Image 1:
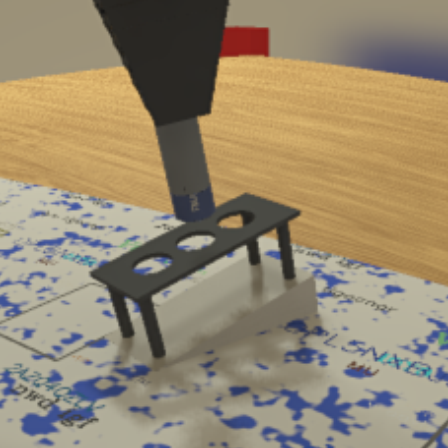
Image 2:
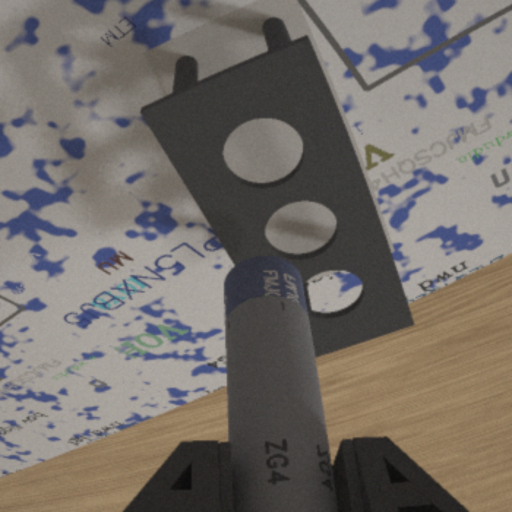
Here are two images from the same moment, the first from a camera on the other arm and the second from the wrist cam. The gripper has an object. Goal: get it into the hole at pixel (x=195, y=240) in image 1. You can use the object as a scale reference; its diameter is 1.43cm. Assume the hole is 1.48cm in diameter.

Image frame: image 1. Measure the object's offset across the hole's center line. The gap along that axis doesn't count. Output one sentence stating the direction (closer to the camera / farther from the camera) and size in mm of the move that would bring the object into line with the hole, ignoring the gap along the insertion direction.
Move it 9 mm farther from the camera.
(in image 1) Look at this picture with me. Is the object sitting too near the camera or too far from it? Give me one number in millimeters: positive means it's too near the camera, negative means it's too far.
+9 mm
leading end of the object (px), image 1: (195, 213)
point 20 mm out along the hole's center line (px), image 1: (184, 190)
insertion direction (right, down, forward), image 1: [0.18, 0.77, 0.61]
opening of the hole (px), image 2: (301, 231)
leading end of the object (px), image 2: (262, 284)
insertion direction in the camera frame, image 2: [0.00, -0.69, 0.73]
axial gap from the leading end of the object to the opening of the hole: 14 mm
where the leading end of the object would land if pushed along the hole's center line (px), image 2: (257, 235)
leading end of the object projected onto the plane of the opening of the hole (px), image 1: (203, 249)
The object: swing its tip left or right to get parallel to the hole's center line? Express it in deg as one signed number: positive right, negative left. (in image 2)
0
